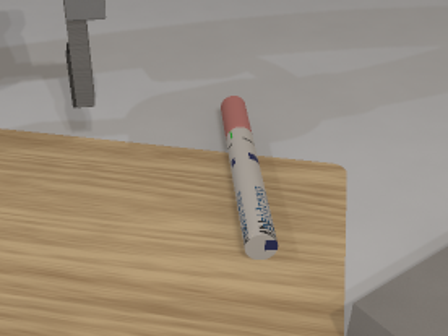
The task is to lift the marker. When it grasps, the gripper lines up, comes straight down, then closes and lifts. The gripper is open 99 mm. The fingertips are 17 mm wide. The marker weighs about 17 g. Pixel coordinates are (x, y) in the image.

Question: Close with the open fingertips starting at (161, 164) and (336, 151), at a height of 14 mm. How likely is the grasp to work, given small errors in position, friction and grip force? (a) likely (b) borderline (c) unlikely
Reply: c
